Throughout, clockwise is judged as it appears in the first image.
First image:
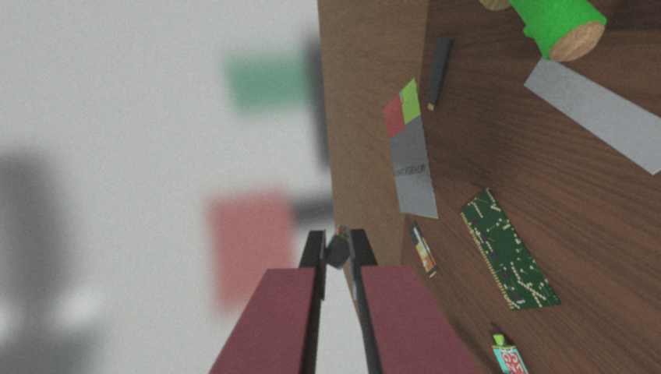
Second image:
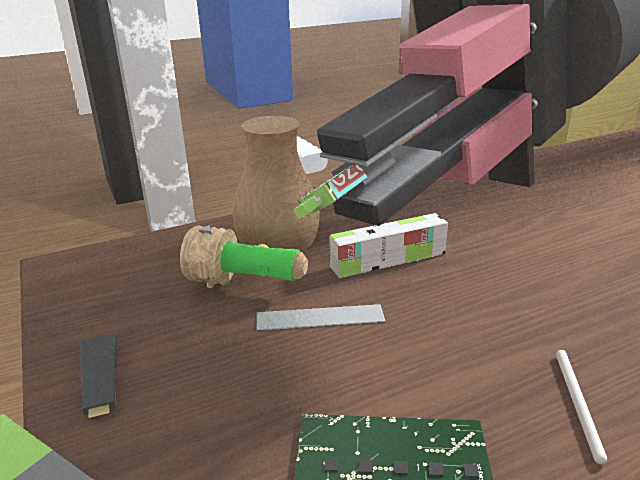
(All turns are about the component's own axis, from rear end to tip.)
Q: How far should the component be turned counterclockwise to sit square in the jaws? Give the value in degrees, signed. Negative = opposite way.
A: 31.5
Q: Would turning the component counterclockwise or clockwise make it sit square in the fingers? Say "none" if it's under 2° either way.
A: counterclockwise
